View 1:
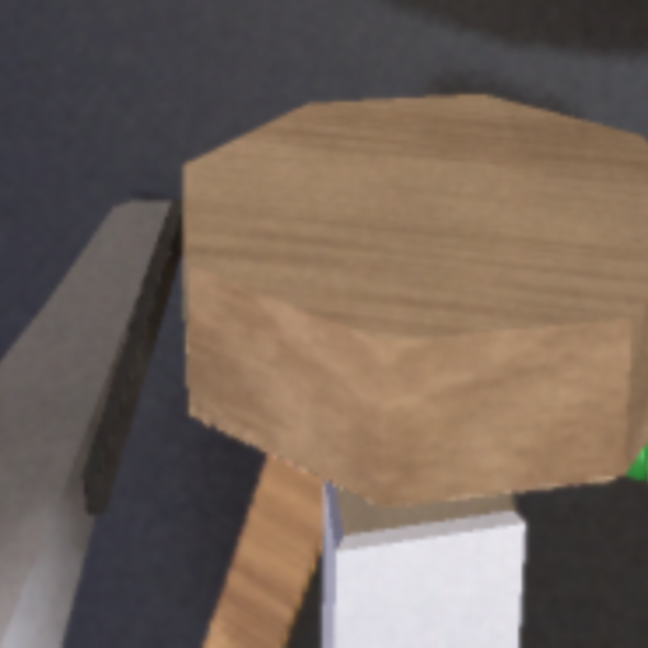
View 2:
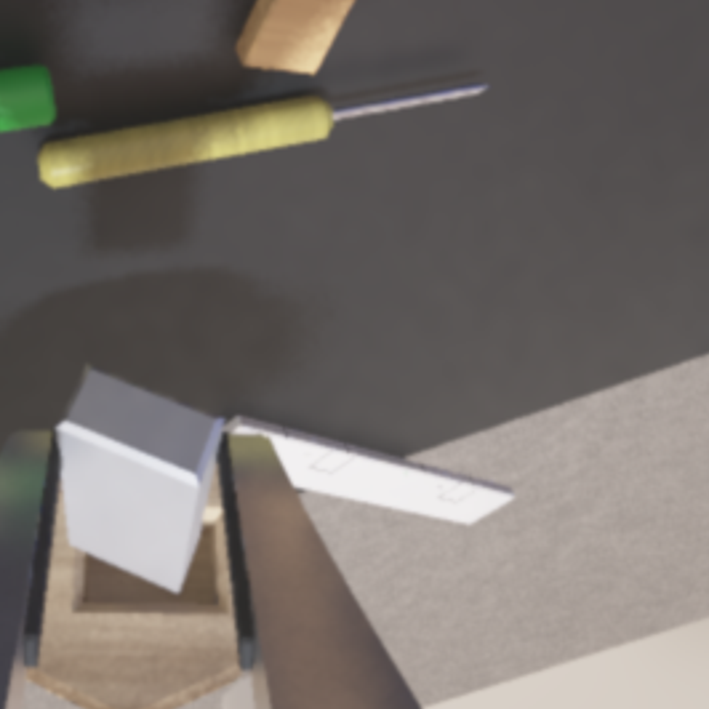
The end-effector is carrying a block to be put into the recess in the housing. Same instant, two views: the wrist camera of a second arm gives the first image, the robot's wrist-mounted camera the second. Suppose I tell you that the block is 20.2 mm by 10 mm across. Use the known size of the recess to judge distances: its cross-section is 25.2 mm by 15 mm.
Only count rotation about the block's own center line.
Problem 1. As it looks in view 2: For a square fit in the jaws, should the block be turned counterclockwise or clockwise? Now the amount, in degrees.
counterclockwise, 22 degrees
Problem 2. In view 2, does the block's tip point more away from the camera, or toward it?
away
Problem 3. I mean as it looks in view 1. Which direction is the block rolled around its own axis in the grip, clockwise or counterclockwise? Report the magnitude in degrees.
counterclockwise, 22 degrees
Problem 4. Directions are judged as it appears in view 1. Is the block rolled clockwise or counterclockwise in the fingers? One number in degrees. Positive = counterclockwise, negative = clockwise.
+22
